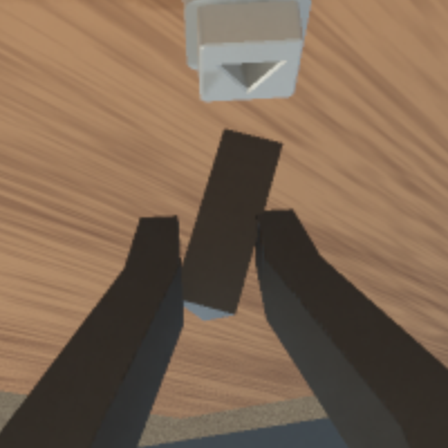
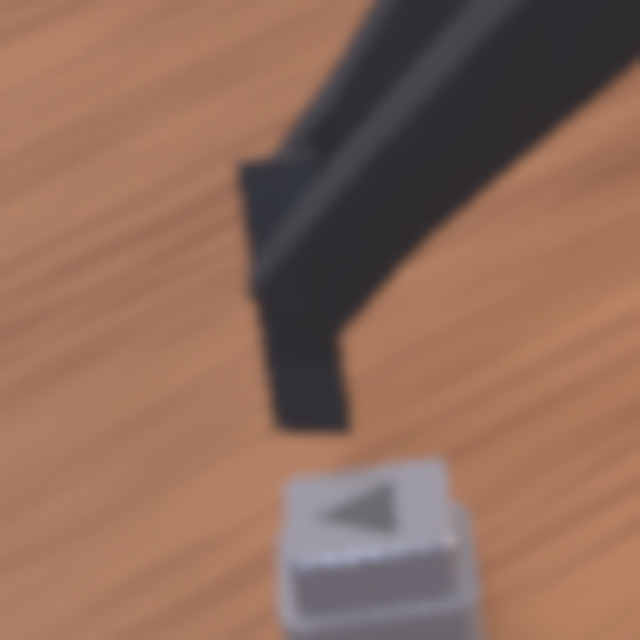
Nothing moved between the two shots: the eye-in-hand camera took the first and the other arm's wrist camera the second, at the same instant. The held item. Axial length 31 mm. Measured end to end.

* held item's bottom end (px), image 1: (252, 143)
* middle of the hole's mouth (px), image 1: (249, 73)
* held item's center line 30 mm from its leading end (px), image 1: (204, 306)
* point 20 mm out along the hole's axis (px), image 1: (259, 179)
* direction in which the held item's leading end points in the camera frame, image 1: [0.27, -0.90, 0.34]
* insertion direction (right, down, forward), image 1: [-0.06, -0.93, 0.36]
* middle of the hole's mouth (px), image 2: (366, 509)
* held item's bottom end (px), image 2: (326, 426)
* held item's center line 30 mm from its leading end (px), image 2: (289, 161)
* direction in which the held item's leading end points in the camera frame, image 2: [0.09, 0.91, 0.40]
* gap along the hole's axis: 0.0119 m
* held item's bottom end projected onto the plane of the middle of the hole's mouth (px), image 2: (340, 511)
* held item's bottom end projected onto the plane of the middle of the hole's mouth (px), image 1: (247, 82)
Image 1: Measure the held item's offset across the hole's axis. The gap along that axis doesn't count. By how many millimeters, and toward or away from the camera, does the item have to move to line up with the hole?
3.0 mm toward the camera.
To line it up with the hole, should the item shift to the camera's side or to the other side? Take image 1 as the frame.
the camera's side
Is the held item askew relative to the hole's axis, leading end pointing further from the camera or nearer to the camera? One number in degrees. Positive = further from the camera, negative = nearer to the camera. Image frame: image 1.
2
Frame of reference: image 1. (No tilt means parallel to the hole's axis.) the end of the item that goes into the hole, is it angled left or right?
right
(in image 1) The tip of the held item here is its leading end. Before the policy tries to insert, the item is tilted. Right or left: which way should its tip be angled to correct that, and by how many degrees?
Left, 19 degrees
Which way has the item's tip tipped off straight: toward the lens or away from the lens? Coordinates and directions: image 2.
Toward the lens, by 19°.
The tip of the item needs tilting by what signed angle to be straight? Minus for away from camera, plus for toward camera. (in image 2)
-19°
